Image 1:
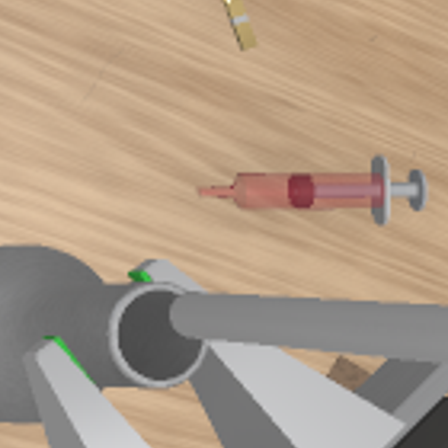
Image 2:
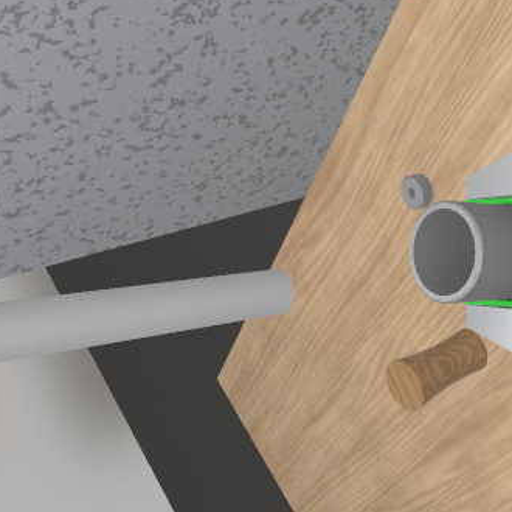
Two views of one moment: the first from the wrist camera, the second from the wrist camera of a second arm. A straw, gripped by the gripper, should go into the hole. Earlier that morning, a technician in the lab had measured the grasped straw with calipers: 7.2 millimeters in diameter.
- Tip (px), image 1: x=192, y=314
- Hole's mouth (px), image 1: x=161, y=335
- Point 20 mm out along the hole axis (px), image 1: x=225, y=335
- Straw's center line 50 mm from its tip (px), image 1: x=368, y=328
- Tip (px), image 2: x=281, y=290
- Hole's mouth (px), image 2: x=442, y=252
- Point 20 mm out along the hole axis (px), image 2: x=354, y=252
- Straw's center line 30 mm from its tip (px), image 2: x=76, y=320
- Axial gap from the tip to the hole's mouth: 28 mm
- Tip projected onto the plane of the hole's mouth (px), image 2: x=410, y=285
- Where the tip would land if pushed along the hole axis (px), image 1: x=103, y=315

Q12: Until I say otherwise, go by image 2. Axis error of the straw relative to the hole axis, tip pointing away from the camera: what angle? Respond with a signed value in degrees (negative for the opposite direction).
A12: -1

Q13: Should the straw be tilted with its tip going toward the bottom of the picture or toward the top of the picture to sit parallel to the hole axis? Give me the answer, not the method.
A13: Down

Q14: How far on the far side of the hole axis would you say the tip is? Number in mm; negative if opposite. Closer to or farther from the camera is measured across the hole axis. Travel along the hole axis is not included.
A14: 9

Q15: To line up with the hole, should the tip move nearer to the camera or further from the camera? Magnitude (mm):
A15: Nearer, 9 mm

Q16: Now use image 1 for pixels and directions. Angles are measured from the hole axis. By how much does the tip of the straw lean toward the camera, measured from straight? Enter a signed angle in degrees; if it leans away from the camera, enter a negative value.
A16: -5°

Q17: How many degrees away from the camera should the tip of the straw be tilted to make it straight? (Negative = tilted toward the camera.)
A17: -5°
